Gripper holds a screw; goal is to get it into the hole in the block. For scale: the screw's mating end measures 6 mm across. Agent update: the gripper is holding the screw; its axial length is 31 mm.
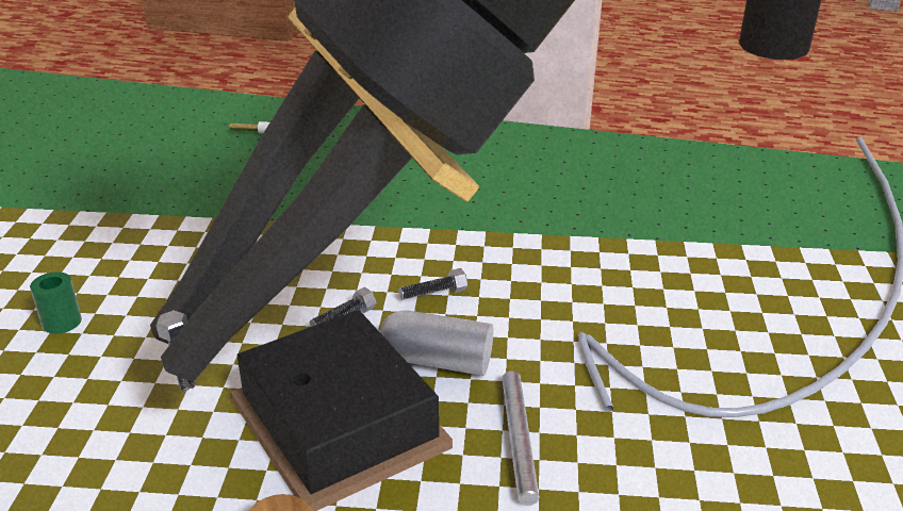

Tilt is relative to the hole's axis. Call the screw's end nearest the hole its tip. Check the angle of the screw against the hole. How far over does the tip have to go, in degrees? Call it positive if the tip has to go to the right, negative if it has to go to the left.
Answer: -1.8°
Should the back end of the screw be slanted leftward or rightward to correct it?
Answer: It should be slanted rightward.
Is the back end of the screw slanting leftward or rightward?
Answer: It slants leftward.
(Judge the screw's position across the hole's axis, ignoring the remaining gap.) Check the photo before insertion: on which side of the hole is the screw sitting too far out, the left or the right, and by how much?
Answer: The left, 40.7 mm
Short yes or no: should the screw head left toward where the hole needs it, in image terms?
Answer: No
